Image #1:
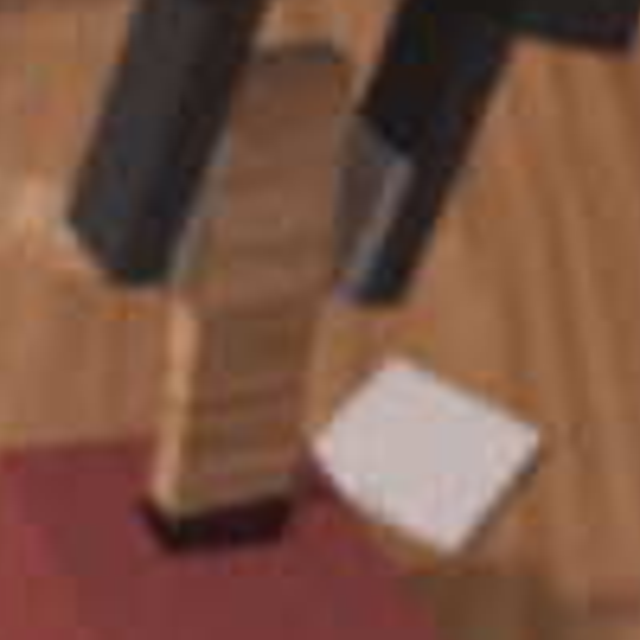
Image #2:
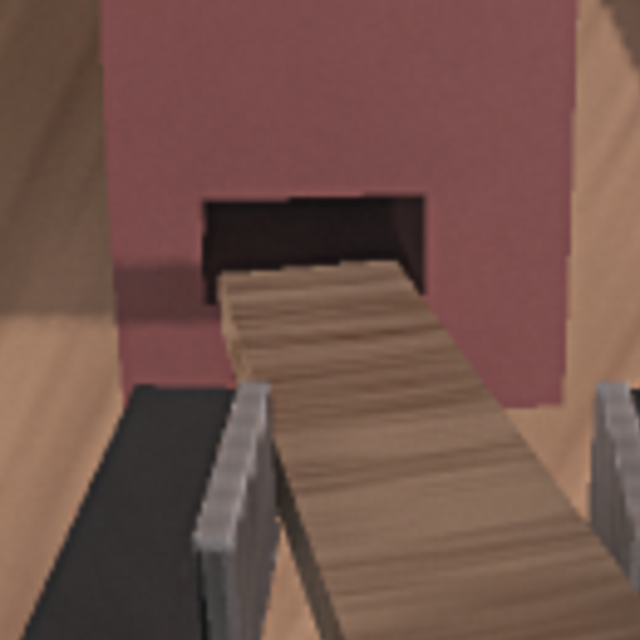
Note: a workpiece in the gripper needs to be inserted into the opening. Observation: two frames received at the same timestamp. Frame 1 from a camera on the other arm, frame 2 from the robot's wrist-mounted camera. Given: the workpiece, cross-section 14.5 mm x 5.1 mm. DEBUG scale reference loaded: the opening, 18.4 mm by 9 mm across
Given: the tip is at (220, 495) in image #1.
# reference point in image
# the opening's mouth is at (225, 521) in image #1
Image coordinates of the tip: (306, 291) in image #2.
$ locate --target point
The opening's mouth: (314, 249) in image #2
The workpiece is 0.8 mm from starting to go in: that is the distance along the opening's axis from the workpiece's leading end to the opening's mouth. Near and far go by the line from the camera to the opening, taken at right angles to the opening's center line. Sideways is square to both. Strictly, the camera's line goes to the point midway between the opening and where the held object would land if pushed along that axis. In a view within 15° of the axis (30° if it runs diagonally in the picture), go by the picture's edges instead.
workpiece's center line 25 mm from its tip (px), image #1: (247, 310)
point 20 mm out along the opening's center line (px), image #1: (267, 375)
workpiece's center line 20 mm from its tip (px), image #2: (359, 398)
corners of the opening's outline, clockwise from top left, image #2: (199, 200), (425, 193), (425, 295), (204, 304)
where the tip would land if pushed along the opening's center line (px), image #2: (305, 288)
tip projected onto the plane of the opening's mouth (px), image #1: (218, 501)

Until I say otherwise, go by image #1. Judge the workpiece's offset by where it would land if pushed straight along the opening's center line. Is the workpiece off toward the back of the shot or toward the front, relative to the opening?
Toward the back

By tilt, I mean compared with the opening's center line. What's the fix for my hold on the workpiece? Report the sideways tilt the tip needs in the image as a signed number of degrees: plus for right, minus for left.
-6°

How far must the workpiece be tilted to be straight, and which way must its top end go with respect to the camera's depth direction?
2 degrees, top end away from the camera

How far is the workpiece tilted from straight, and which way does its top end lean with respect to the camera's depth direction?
2 degrees, top end toward the camera

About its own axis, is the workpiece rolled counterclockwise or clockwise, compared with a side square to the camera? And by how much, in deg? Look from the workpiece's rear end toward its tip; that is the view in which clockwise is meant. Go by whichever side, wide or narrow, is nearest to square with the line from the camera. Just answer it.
31° counterclockwise

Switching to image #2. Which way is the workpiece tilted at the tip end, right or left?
Left

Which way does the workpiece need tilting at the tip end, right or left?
Right

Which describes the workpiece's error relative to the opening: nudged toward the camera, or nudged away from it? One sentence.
It's nudged away from the camera.

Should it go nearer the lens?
Yes
